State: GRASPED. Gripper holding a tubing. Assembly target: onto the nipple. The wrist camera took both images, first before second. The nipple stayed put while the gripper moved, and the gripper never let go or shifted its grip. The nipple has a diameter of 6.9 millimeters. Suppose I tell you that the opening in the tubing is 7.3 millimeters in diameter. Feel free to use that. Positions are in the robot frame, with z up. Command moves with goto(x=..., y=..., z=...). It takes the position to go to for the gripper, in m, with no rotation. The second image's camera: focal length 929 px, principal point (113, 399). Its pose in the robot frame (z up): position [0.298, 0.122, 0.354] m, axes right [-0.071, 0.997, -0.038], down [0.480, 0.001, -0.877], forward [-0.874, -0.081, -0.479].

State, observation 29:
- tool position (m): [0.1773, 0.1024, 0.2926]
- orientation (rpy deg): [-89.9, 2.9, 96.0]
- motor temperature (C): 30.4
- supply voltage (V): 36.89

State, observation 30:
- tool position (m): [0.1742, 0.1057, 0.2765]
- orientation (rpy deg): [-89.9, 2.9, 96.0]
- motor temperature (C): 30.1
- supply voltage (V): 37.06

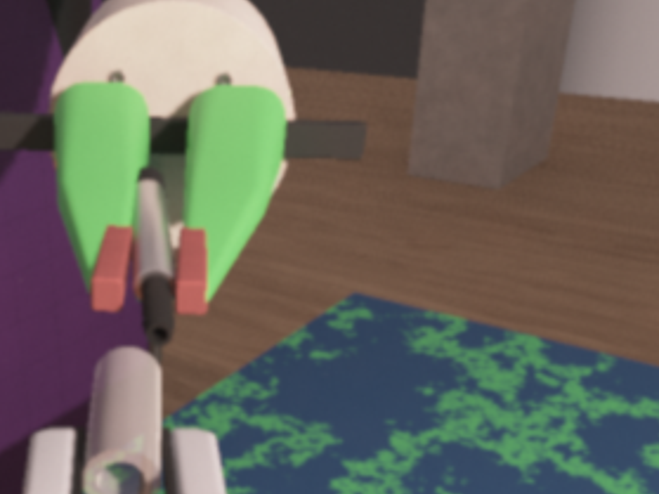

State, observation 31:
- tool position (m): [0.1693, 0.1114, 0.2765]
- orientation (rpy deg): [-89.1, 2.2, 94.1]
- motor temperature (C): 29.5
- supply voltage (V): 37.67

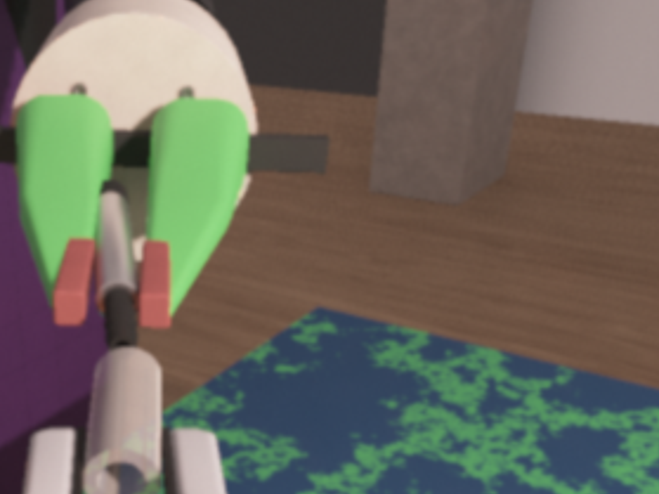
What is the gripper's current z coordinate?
0.2765 m

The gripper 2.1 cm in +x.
goto(x=0.1903, y=0.1114, z=0.2765)
